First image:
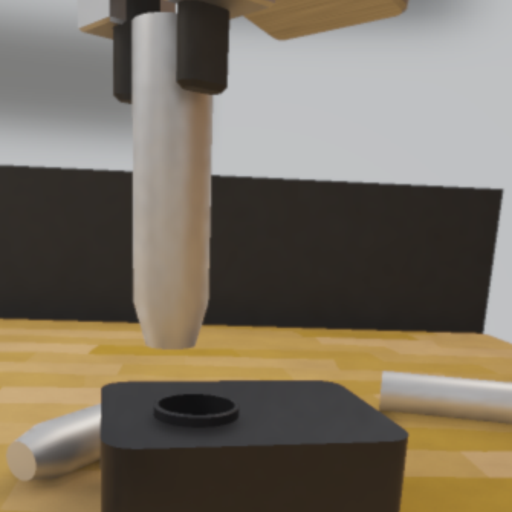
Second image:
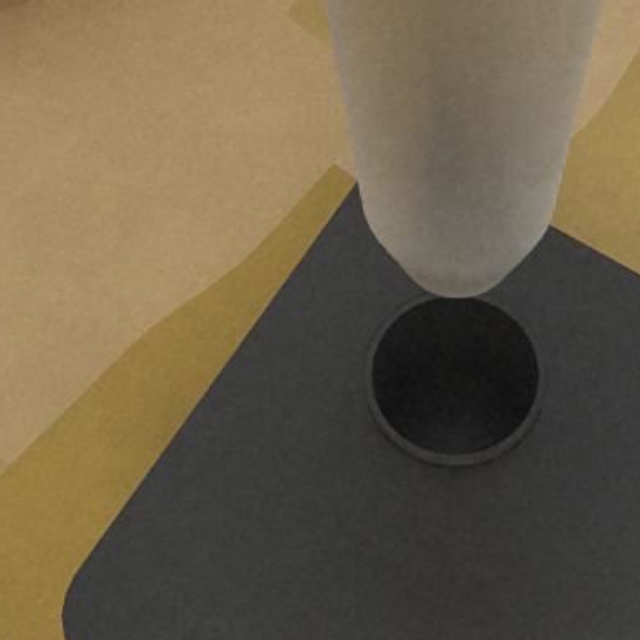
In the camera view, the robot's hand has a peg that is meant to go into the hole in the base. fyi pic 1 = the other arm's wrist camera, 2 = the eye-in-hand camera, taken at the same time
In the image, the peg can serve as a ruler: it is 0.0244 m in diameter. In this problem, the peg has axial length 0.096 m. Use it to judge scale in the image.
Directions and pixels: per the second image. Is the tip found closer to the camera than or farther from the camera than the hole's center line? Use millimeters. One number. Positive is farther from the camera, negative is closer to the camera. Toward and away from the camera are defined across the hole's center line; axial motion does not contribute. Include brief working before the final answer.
The second image: tip at (457, 243), hole at (455, 373)
The first image: tip at (170, 344), hole at (196, 404)
Let g be the gap along the axis, d the offset away from the second image's camera, and s the offset to the right in the second image
s ≈ -0.1 mm
In the second image it looks 18.4 mm out along the axis: 0.32 g + 0.95 d = 18.4
In the first image it looks 19.6 mm out along the axis: 0.96 g - 0.17 d + 0.21 s = 19.6
Solving: g = 22.5 mm, d = 11.8 mm
Answer: 11.8
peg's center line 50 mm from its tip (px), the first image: (172, 187)
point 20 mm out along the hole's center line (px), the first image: (197, 348)
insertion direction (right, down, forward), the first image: [-0.04, 0.97, 0.25]
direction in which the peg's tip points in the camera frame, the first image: [-0.04, 0.97, 0.26]
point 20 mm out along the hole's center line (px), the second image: (456, 328)
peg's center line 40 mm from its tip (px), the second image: (462, 48)
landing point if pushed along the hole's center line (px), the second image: (456, 306)
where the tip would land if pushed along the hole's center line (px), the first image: (169, 409)

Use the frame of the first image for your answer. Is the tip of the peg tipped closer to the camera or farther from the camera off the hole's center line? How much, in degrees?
0 degrees
